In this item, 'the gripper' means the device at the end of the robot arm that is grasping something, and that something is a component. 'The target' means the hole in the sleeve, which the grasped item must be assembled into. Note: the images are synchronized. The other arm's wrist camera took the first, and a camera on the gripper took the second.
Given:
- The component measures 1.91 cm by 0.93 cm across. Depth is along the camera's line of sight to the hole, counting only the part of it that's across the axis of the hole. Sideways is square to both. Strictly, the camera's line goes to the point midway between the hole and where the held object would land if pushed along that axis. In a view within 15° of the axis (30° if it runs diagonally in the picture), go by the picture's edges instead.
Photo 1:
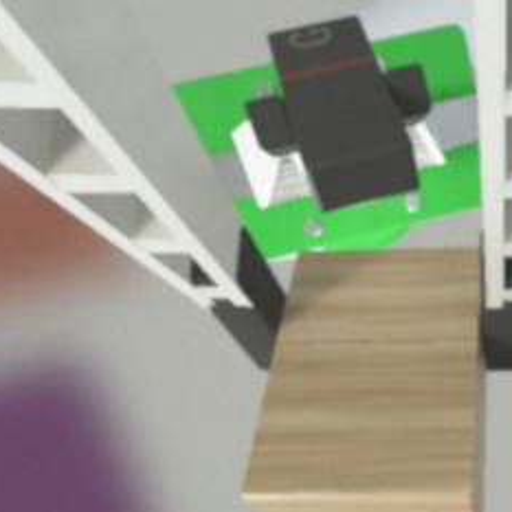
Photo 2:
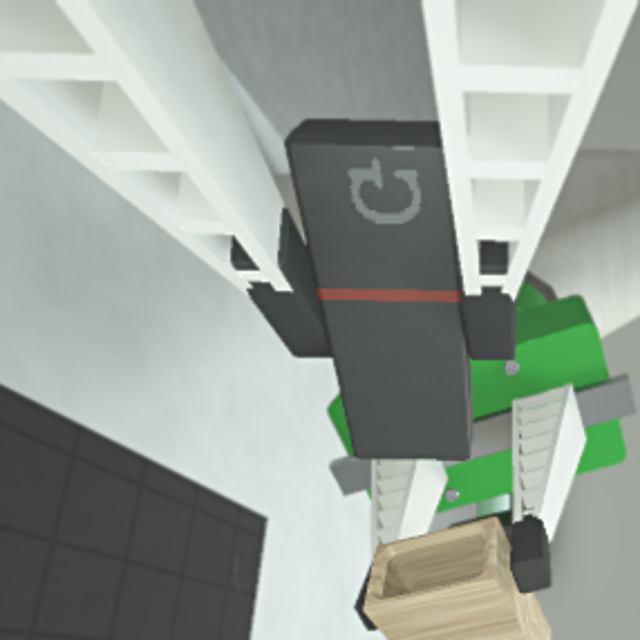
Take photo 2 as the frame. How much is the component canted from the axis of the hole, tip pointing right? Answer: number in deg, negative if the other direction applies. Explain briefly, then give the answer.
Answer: Tip at (416, 446)
30 mm back along its center line: (391, 262)
If it were straight, that would be at (322, 274)
The difference has a component of 65.0 px right
At about 7.46 px/mm, that's 65.0 / 7.46 = 8.7 mm
Its back end leans asin(8.7 / 30) = 17° that way, so its tip points left
So: -17
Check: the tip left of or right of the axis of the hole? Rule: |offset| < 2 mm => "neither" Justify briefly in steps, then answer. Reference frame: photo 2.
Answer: Tip at (416, 446), hole at (430, 560)
Gap along the axis ≈ 24.6 mm
Pushed straight in, it lands at (468, 542)
Its miss has a component of 41.8 px right
Scale that way ≈ 5.12 px/mm
Offset = 41.8 / 5.12 = 8.2 mm
So: right
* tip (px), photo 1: (365, 181)
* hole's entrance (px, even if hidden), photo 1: (400, 293)
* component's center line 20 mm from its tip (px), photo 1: (343, 116)
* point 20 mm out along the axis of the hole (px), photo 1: (410, 211)
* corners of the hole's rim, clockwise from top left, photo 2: (385, 551), (482, 527), (481, 571), (377, 594)
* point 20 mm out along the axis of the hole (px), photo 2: (384, 487)
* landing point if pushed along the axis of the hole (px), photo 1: (347, 281)
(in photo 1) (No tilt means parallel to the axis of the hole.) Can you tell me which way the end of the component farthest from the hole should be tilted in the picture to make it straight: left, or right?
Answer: Right
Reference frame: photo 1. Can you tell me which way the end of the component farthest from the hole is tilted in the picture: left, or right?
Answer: Left
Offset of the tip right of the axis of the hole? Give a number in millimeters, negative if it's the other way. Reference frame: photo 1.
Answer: -8.2
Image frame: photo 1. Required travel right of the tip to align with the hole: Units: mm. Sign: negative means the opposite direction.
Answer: 8.2
